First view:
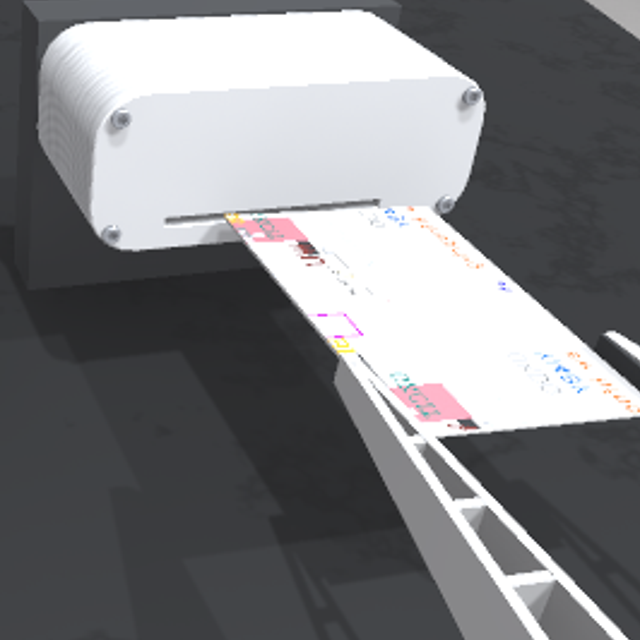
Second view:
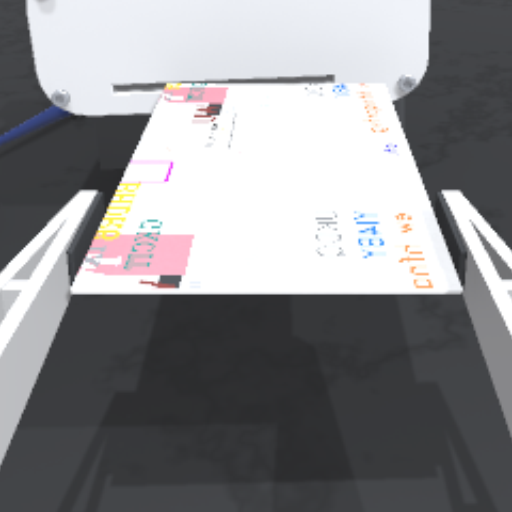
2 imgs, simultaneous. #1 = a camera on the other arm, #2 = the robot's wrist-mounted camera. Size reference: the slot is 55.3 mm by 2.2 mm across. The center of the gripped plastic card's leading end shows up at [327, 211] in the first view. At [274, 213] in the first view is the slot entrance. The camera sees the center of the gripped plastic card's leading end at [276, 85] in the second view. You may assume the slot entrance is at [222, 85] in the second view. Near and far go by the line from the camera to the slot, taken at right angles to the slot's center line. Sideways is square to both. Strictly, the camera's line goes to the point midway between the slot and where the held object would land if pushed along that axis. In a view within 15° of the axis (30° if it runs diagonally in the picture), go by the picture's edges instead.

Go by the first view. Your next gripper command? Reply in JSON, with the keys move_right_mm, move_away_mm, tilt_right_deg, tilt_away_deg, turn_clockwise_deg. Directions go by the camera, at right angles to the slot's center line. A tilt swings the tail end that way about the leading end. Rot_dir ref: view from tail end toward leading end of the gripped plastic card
{"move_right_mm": -9.2, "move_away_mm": -9.6, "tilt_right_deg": 0, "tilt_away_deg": 0, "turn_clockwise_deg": -3}
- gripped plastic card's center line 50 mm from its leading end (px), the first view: [435, 321]
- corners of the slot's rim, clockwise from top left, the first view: [166, 218], [379, 200], [377, 208], [165, 227]
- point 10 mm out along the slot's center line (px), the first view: [292, 232]
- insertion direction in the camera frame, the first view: [-0.26, -0.52, 0.81]
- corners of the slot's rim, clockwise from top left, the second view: [113, 85], [332, 76], [332, 84], [114, 93]
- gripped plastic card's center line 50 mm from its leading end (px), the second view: [271, 175]
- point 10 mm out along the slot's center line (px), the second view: [219, 99]
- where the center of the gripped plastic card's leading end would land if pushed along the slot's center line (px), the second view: [276, 83]
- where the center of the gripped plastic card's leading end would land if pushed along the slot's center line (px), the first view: [325, 209]

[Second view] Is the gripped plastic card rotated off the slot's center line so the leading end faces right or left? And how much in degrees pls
0°
